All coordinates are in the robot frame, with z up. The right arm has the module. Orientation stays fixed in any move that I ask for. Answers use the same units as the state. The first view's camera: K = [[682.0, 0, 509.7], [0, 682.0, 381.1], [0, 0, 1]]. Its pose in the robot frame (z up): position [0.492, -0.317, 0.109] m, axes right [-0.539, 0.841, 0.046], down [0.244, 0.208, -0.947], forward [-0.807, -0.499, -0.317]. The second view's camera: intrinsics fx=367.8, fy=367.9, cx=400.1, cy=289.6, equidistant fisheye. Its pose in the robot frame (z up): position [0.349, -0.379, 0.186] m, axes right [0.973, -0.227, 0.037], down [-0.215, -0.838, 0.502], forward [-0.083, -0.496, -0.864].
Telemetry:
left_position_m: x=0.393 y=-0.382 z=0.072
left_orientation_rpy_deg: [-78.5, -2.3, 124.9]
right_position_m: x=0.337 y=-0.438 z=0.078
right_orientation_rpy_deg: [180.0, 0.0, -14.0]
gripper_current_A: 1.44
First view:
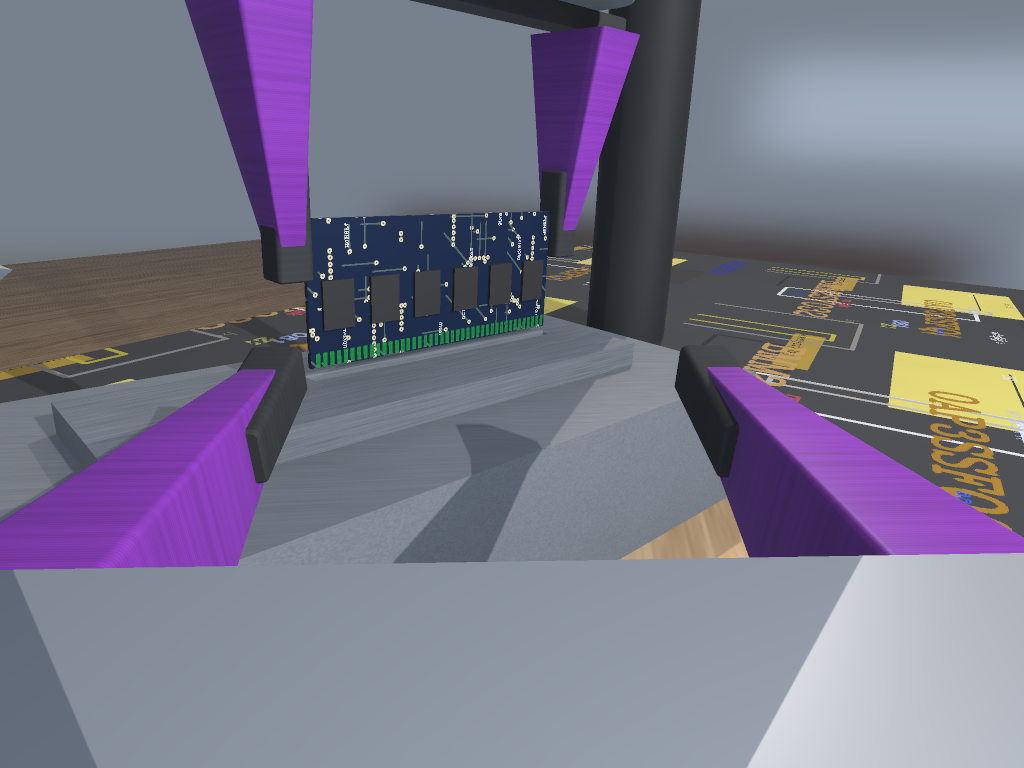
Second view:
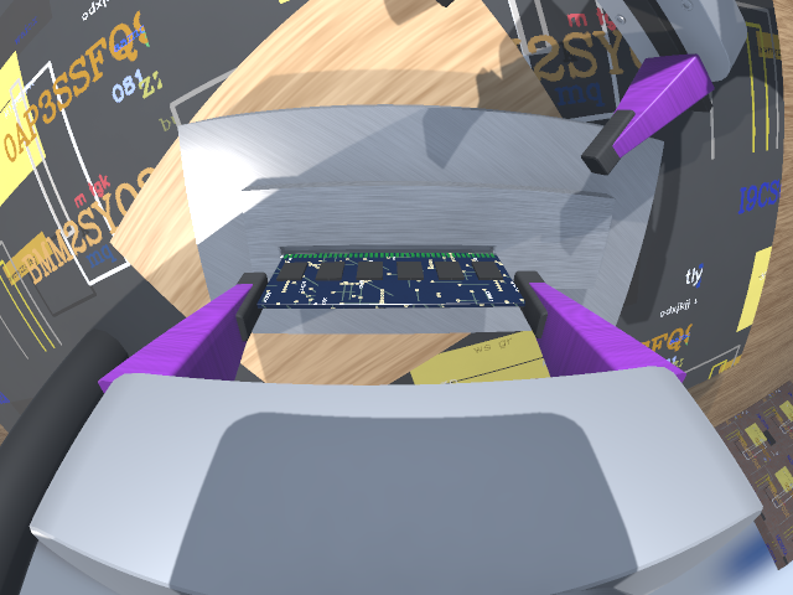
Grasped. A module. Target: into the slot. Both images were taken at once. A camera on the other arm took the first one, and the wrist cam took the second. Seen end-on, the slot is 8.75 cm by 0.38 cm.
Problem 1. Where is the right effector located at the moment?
x=0.337 y=-0.438 z=0.078
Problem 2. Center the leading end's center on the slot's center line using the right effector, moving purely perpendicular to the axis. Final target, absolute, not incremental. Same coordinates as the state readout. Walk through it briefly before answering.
Now at x=0.337 y=-0.438 z=0.078
Move by x=-0.001 y=0.001 z=0.000
x: 0.337 - 0.001 = 0.336
y: -0.438 + 0.001 = -0.437
z: 0.078 + 0.000 = 0.078
Answer: x=0.336 y=-0.437 z=0.078
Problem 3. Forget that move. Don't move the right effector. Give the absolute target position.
x=0.337 y=-0.438 z=0.078
